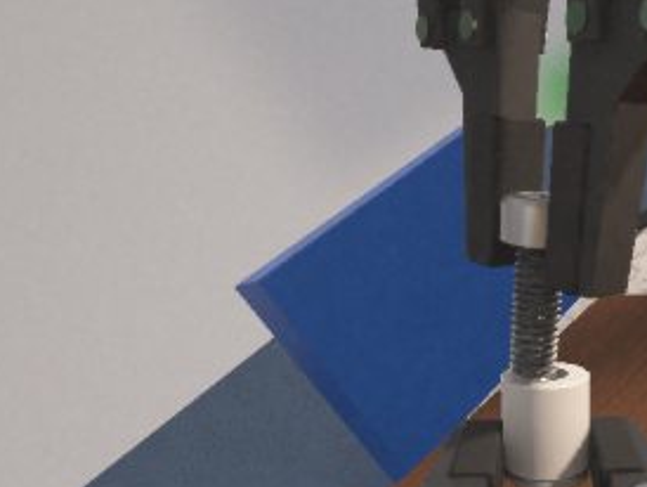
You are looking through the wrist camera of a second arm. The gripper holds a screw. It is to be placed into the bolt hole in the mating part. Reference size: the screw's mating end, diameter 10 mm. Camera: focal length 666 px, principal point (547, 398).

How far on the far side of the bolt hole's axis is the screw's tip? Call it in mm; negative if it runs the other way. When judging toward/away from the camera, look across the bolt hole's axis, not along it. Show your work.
Tip at (532, 374), bolt hole at (544, 373)
Gap along the axis ≈ 0.7 mm
Pushed straight in, it lands at (532, 377)
Its miss has a component of 3.6 px closer to the camera
Scale that way ≈ 1.37 px/mm
Offset = 3.6 / 1.37 = 2.6 mm
Answer: -2.6
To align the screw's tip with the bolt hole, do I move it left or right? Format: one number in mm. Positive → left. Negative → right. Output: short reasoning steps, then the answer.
Tip at (532, 374), bolt hole at (544, 373)
Gap along the axis ≈ 0.7 mm
Pushed straight in, it lands at (532, 377)
Its miss has a component of 12.5 px left
Scale that way ≈ 4.79 px/mm
Offset = 12.5 / 4.79 = 2.6 mm
Answer: -2.6
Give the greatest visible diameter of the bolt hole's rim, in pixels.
48 px
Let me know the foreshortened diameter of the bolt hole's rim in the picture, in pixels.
14 px
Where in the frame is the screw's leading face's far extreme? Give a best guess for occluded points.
(532, 366)
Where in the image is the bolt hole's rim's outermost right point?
(569, 373)
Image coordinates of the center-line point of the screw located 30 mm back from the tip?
(541, 226)
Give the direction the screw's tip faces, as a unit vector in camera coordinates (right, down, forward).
[-0.06, 0.92, 0.40]
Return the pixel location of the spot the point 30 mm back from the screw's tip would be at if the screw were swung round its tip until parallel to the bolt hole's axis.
(527, 224)
